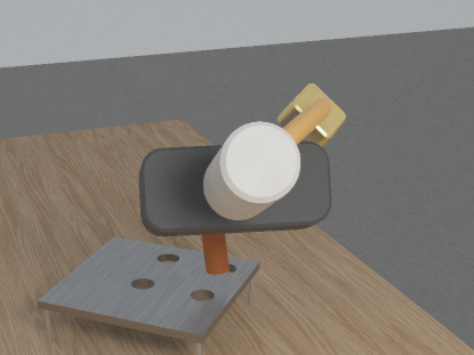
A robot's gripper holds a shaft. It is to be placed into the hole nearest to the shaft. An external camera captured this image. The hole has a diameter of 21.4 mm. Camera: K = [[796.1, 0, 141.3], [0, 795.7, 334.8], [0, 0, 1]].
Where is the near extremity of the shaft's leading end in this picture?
[217, 274]

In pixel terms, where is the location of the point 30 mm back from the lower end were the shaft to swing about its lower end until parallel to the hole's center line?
[218, 237]

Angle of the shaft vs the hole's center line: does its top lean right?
no

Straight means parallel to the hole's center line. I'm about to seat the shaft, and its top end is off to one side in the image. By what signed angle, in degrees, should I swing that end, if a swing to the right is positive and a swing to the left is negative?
8°

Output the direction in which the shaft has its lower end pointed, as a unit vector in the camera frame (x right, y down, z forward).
[0.17, 0.87, 0.46]

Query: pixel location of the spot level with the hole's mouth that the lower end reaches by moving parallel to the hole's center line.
[217, 290]

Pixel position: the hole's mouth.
[202, 295]

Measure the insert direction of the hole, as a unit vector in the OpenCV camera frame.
[0.02, 0.86, 0.51]

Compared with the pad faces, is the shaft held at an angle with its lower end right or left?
right

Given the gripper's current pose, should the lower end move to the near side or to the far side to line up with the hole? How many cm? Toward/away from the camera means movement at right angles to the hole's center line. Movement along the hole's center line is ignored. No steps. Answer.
near side, 0.9 cm

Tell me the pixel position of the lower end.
[217, 269]

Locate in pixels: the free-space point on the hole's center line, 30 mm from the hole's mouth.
[203, 264]
